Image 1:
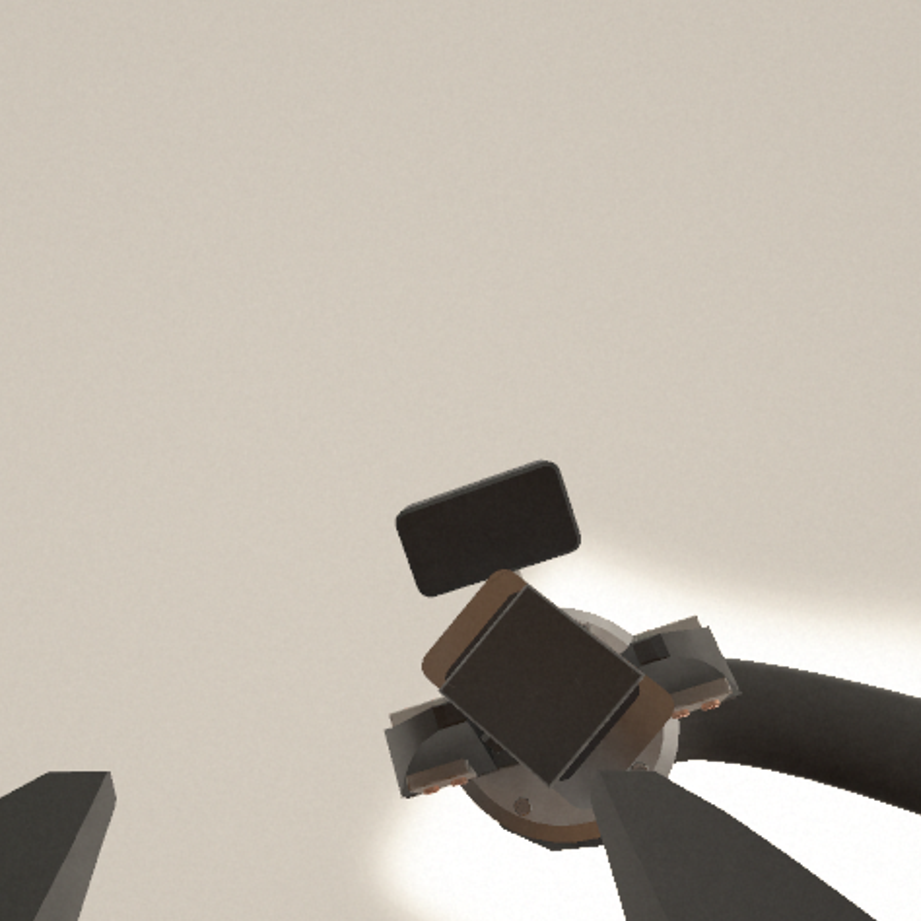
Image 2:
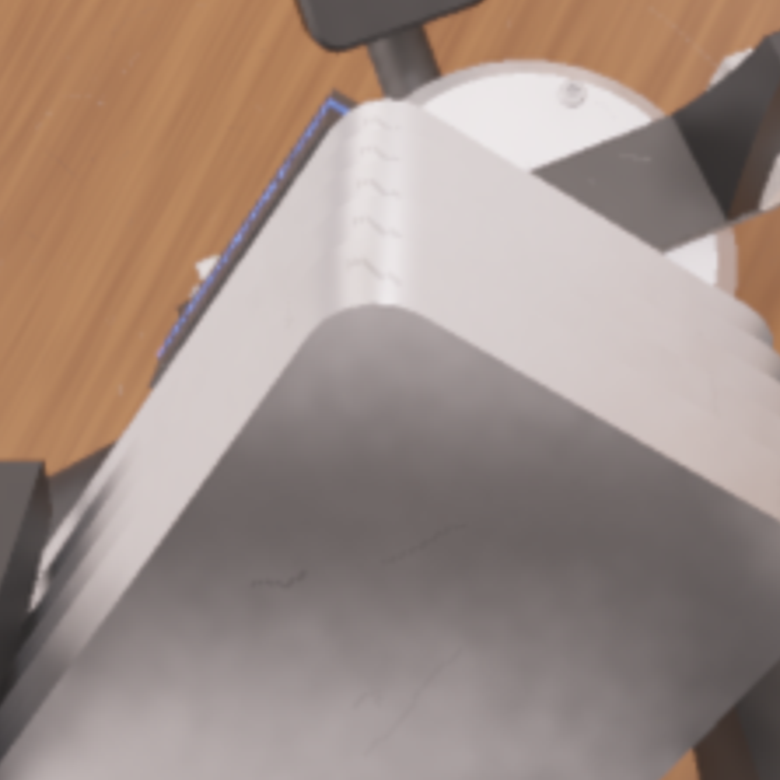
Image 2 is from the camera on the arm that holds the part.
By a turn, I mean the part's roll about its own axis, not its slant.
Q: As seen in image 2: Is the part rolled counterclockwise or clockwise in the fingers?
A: clockwise
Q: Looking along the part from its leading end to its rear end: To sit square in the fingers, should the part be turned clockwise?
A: yes
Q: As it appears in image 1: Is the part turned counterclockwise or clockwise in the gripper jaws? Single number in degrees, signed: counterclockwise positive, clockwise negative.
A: 32
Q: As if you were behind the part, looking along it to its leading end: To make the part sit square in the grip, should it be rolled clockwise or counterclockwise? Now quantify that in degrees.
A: counterclockwise, 32 degrees
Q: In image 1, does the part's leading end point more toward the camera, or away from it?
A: toward
